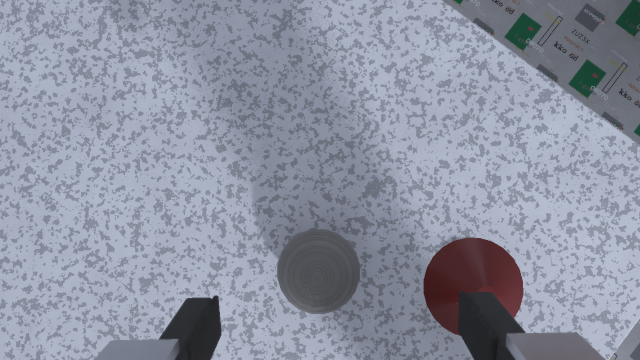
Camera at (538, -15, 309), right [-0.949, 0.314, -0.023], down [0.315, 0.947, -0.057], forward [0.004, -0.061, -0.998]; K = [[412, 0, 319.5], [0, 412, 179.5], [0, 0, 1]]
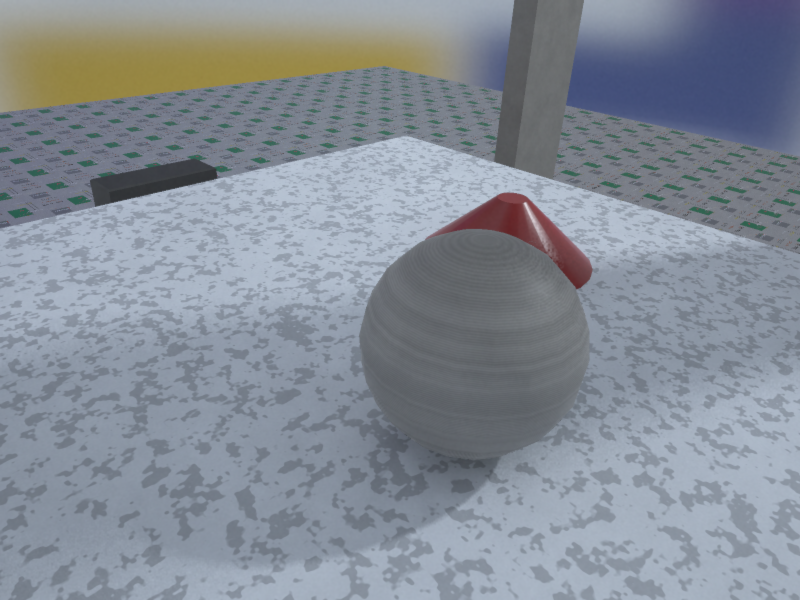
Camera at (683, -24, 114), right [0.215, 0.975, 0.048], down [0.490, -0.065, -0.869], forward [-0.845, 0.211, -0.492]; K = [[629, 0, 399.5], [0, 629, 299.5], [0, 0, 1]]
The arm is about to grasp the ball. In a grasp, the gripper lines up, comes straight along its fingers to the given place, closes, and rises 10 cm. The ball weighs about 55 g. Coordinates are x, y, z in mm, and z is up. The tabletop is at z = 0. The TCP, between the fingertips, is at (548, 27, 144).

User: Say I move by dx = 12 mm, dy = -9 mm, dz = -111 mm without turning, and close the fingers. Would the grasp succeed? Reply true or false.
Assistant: true

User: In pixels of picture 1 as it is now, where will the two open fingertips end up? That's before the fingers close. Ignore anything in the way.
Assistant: (243, 262) and (384, 259)

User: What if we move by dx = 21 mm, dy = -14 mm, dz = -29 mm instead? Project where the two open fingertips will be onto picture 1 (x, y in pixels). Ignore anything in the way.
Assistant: (185, 284) and (385, 280)

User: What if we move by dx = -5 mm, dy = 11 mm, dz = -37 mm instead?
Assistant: (256, 312) and (451, 308)

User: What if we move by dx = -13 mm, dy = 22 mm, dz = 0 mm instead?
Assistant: (267, 358) and (508, 354)

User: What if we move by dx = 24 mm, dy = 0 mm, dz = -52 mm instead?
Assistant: (203, 302) and (383, 298)

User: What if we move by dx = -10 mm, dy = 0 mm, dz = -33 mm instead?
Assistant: (259, 289) and (456, 285)
